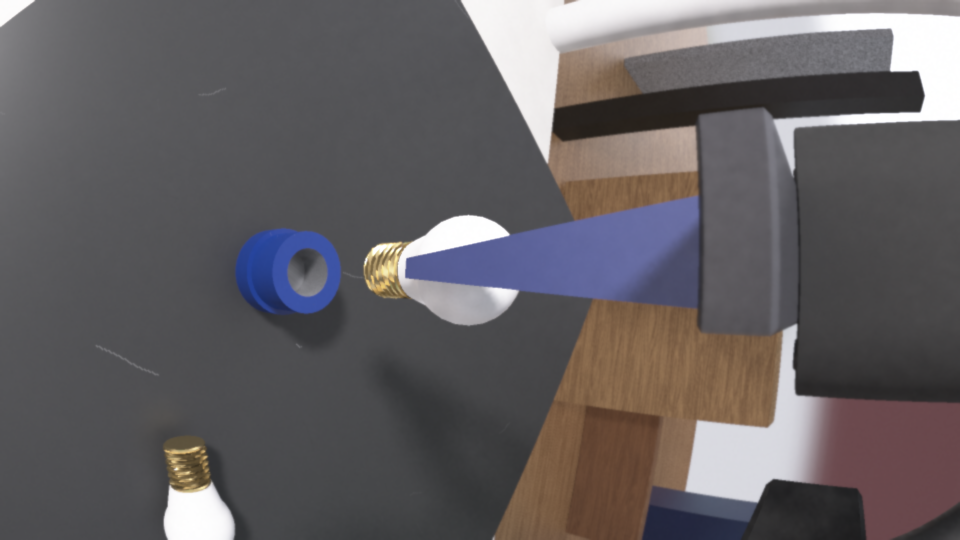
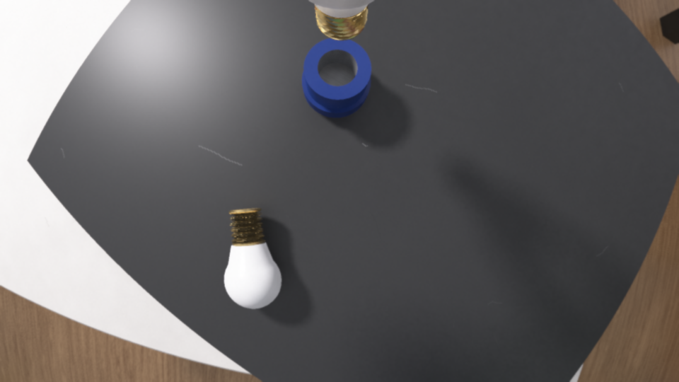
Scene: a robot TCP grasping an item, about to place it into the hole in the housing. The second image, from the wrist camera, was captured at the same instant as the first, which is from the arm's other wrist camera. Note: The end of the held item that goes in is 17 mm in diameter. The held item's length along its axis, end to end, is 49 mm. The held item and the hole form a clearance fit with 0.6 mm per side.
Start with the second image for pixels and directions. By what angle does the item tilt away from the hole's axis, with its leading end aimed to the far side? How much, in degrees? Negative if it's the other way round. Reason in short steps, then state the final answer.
If it were straight, the item would be seen about 28° from end-on
It's seen about 29° from end-on
Its back end leans 29 - 28 = 1° to the far side, so its leading end points to the near side
So: -1

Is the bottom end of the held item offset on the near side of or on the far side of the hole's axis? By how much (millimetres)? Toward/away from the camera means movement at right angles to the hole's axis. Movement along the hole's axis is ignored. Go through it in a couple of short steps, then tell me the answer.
The second image: leading end at [341, 20], hole at [337, 67]
The first image: leading end at [383, 270], hole at [308, 272]
Let g be the gap along the axis, d the offset away from the second image's camera, and s the offset to the right in the second image
s ≈ -0.1 mm
In the second image it looks 16.6 mm out along the axis: 0.35 g + 0.94 d = 16.6
In the first image it looks 23.5 mm out along the axis: 0.53 g + 0.11 d + 0.84 s = 23.5
Solving: g = 44.3 mm, d = 1.2 mm
So: far side, 1.2 mm

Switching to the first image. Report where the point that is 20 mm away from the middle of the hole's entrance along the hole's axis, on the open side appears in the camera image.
[338, 273]

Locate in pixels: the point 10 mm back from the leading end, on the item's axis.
[404, 270]

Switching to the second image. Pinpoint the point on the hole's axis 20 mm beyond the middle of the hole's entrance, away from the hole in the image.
[339, 50]

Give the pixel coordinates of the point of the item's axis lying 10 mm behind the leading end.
[341, 5]

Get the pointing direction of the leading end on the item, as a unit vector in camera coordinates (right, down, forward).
[0.01, 0.01, 1.00]

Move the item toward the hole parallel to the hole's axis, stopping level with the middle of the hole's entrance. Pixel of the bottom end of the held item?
[337, 65]

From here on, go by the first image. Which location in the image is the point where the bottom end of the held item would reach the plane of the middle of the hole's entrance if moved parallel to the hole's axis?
[308, 269]

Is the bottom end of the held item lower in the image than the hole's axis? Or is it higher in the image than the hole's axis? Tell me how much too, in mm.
higher, 1.1 mm
